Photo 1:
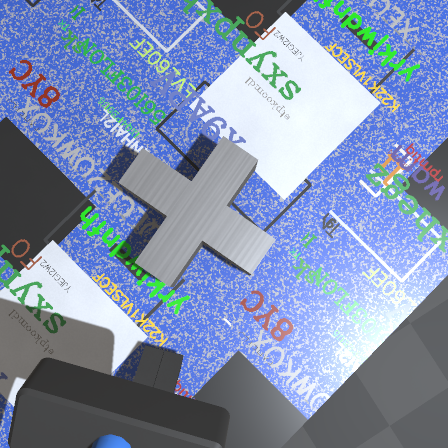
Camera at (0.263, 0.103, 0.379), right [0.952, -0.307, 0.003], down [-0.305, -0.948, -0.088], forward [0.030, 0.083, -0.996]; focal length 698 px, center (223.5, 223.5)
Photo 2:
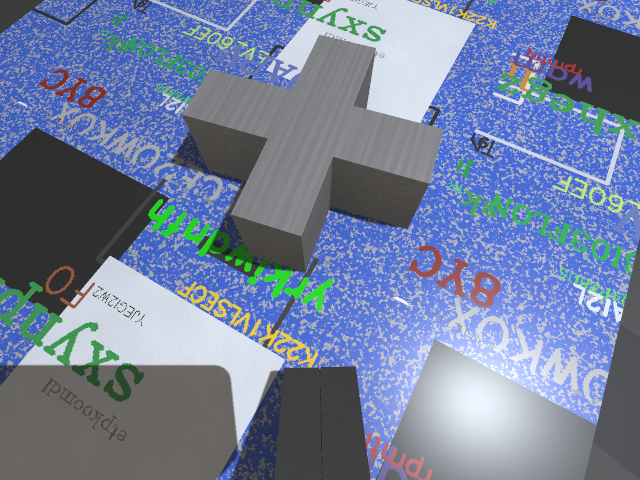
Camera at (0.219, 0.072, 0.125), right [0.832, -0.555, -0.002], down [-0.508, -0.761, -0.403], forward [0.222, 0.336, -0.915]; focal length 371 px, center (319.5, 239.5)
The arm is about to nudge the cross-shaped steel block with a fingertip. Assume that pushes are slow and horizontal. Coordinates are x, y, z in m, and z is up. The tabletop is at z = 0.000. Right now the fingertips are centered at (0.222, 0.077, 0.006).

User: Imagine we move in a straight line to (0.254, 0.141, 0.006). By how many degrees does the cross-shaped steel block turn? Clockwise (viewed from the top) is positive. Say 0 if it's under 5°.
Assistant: 13

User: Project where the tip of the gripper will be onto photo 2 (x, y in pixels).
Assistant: (295, 180)

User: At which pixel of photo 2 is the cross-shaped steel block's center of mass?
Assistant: (312, 151)

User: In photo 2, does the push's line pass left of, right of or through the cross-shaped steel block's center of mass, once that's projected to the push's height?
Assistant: Left of it
